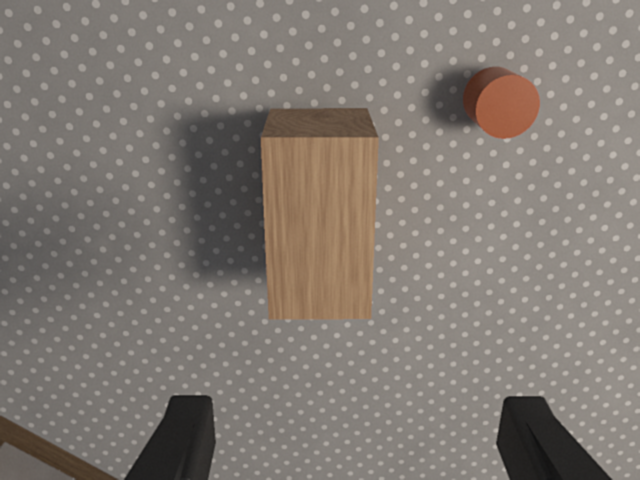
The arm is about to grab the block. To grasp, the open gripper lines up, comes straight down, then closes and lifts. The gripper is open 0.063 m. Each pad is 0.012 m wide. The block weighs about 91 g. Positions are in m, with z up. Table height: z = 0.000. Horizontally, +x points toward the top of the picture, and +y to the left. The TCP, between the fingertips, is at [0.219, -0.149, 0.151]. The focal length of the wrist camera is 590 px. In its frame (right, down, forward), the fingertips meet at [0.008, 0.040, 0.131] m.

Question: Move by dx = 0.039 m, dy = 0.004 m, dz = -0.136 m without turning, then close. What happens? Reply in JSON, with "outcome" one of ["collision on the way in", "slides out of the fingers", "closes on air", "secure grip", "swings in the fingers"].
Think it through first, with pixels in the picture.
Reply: Open fingertips: [249, 112] and [405, 113]
Their height above the table: 0.015 m
Way in: clear.
The fingers overlap it by 0.034 m from their tips.
Width at the pads: 0.041 m
Once gripped, the pads press on it head-on.
Weight: about 91 g
Center of mass: [319, 210], 0.037 m horizontally from the middle of where it's gripped
The pads can hold that.
Answer: {"outcome": "secure grip"}

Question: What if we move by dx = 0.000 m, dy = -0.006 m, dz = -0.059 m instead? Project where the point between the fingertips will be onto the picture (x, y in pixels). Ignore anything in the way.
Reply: [362, 290]

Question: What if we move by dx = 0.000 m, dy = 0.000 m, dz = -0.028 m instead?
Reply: [350, 347]

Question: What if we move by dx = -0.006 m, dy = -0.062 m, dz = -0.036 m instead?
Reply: [569, 347]

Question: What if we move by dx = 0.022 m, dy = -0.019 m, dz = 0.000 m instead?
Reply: [452, 334]
